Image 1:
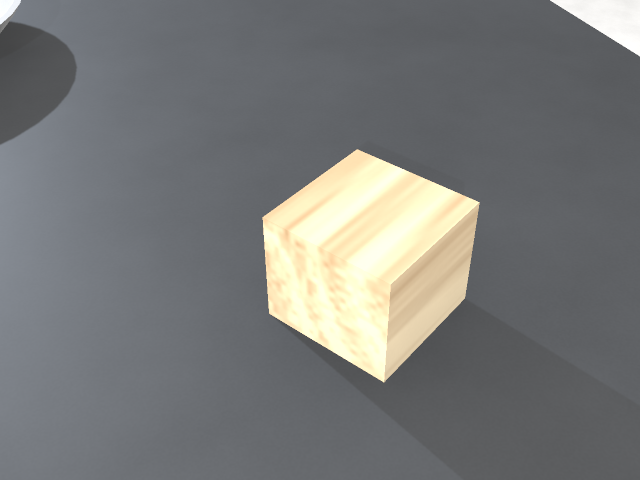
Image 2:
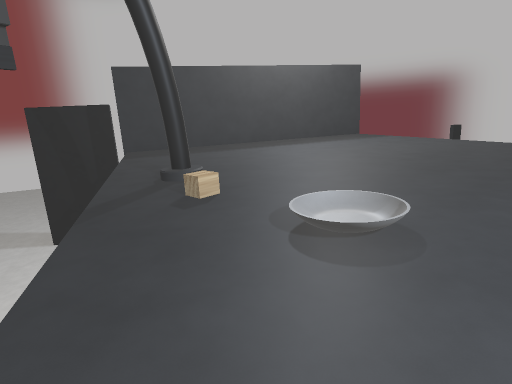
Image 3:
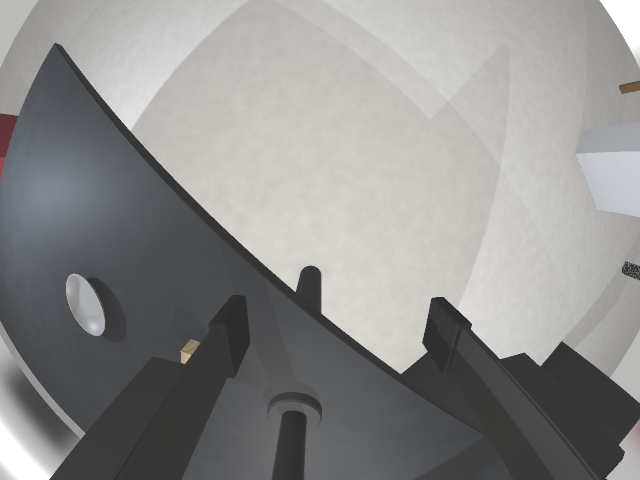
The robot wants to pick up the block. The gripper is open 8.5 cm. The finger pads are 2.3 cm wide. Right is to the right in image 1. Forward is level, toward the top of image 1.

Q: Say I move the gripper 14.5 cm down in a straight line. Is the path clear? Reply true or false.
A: true
